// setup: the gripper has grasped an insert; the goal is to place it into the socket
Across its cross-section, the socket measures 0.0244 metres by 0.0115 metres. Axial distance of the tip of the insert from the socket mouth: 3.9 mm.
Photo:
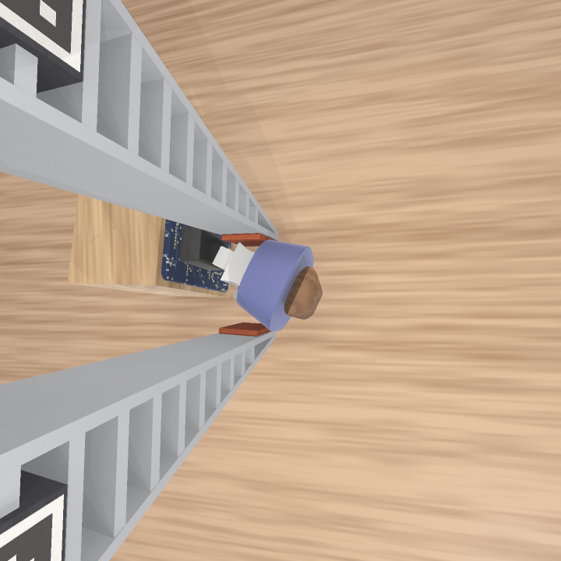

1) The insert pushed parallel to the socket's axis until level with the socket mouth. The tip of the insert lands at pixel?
(216,259)

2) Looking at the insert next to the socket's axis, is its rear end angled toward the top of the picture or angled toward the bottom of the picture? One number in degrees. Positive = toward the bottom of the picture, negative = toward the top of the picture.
23

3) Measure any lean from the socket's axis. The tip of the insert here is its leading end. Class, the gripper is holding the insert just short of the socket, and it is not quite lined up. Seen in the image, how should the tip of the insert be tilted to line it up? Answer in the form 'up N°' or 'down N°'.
down 23°

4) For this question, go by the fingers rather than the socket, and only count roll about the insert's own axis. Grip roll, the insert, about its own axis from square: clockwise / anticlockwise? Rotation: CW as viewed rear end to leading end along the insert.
Clockwise

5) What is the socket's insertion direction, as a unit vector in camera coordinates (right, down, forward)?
[-0.98, -0.01, 0.22]

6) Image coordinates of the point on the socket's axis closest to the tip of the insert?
(221,250)

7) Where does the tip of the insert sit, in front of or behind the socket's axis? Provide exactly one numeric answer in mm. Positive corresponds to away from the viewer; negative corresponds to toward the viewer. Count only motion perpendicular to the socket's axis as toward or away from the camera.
3.2

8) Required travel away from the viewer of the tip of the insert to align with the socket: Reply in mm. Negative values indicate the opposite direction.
-3.2

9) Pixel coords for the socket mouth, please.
(213,250)

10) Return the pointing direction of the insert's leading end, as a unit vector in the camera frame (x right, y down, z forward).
[-0.89, -0.41, 0.21]

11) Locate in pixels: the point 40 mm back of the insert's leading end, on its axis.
(299,294)
